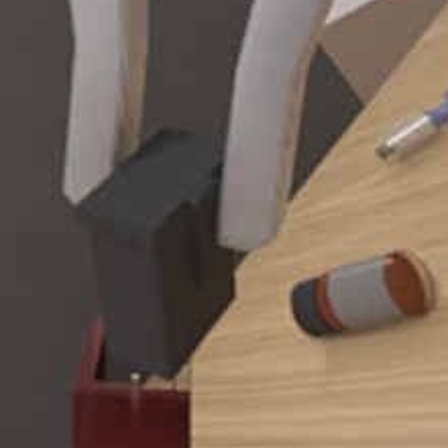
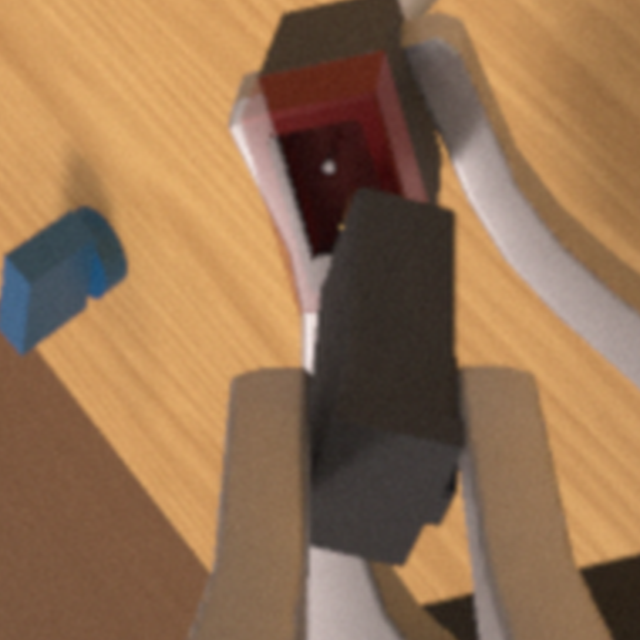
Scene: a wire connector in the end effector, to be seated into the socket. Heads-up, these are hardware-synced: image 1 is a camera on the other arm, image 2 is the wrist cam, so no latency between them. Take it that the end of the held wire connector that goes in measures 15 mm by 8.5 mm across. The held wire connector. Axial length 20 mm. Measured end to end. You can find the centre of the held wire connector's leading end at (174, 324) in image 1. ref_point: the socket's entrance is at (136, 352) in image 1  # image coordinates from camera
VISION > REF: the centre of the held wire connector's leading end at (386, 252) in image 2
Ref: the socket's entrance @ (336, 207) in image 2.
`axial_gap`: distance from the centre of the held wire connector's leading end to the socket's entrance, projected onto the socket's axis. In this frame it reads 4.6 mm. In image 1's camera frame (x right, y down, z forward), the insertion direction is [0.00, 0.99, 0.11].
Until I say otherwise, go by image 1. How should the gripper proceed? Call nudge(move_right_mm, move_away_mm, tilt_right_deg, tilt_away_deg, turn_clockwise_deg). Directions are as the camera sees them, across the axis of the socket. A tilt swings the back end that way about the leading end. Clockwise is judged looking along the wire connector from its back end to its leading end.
nudge(-4.2, 2.5, 5, 21, -31)
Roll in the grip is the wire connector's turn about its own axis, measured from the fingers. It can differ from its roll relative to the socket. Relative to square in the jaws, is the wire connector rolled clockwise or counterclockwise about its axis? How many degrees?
13.6° clockwise
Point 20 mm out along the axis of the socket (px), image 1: (137, 182)
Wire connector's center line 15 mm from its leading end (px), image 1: (162, 215)
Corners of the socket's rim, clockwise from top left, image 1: (105, 323), (176, 326), (173, 386), (91, 381)
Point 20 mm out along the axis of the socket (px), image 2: (304, 351)
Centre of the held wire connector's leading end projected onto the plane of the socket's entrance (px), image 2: (390, 223)
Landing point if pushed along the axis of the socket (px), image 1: (173, 363)
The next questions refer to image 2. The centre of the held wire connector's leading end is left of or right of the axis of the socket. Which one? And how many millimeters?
4.9 mm right
